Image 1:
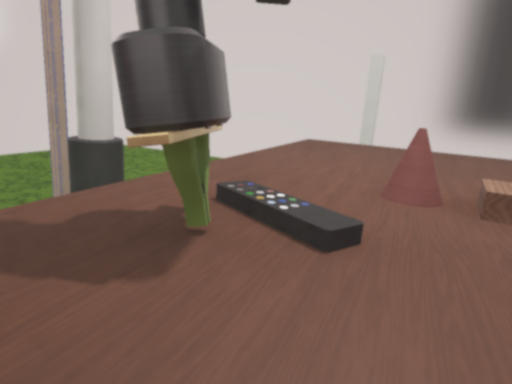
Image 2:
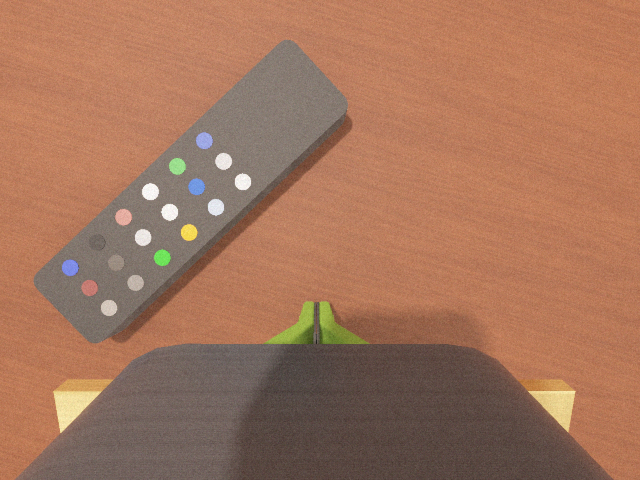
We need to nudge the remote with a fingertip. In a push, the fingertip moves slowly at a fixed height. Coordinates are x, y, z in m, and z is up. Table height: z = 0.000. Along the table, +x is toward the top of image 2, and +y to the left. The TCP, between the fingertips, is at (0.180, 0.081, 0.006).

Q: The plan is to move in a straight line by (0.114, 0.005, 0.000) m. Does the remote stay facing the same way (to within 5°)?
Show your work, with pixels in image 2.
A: The push goes from (316, 317) to (306, 71).
In image 2, it goes mostly up.
The center of mass is at (196, 195).
The push's line passes right of the center of mass.
Pushing up, right of the center of mass, turns it counterclockwise.
Answer: No

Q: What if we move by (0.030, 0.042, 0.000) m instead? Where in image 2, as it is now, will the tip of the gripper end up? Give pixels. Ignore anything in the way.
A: (226, 252)
